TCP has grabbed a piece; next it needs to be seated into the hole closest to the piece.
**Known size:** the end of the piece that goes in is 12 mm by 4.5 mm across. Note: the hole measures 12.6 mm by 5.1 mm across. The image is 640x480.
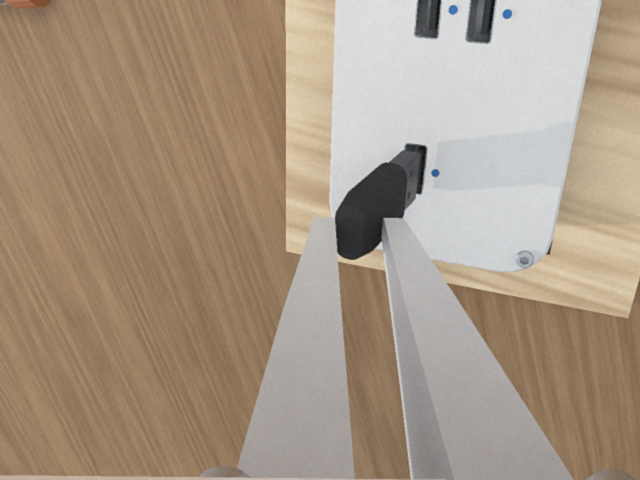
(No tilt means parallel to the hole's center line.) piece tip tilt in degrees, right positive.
6.9
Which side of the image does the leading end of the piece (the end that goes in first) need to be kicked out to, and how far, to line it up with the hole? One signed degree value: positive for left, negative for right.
6.9°
